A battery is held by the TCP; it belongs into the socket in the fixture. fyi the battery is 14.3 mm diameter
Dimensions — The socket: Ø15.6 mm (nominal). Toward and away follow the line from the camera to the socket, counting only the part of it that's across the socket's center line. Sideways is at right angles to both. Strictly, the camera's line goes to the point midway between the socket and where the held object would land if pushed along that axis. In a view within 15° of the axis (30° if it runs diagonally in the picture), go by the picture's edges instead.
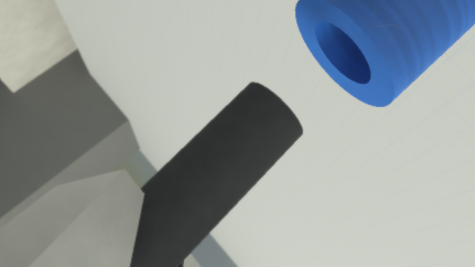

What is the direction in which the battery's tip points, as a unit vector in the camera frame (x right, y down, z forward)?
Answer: [0.66, -0.65, 0.38]

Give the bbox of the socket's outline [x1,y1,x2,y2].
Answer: [315, 21, 370, 83]

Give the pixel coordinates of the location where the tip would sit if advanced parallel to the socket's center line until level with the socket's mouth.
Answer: [337, 56]

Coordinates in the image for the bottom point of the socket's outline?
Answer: [367, 83]

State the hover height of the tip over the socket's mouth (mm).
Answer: 16.7

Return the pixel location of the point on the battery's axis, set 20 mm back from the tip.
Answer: [201, 183]

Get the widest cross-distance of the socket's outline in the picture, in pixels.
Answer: 78

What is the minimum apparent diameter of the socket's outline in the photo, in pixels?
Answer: 31

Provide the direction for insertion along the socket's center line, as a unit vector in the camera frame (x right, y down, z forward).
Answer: [0.71, -0.59, 0.38]

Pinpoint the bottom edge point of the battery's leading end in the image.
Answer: [302, 133]

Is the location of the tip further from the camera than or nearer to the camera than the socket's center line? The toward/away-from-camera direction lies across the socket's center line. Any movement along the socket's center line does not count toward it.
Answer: Further

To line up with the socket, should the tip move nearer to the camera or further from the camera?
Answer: Nearer

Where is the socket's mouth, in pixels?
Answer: [342, 53]

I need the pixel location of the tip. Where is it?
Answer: [277, 107]
